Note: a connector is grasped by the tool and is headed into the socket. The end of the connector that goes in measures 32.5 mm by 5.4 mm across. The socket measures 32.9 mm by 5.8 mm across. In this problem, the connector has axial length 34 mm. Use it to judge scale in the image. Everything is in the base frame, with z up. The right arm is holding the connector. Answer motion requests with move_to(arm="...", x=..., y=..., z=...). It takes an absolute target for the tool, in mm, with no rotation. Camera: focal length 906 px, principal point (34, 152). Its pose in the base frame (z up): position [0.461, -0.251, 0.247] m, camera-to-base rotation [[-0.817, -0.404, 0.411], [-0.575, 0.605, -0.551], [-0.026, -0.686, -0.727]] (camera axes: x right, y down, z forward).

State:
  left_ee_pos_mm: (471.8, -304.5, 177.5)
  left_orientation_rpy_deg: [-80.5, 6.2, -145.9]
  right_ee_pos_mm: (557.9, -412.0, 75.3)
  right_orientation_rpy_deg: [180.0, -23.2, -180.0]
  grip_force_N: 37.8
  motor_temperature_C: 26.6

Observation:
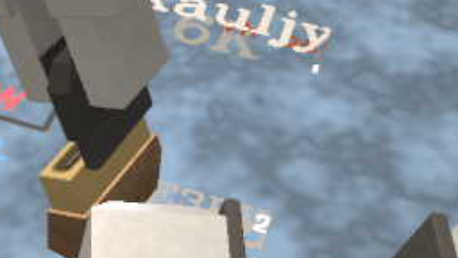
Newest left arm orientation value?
[-80.5, 6.2, -145.9]
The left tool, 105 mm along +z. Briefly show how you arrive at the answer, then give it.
Now at (471.8, -304.5, 177.5)
Move by (0.0, 0.0, 105.0)
x: 471.8 + 0.0 = 471.8
y: -304.5 + 0.0 = -304.5
z: 177.5 + 105.0 = 282.5
Answer: move_to(arm="left", x=471.8, y=-304.5, z=282.5)
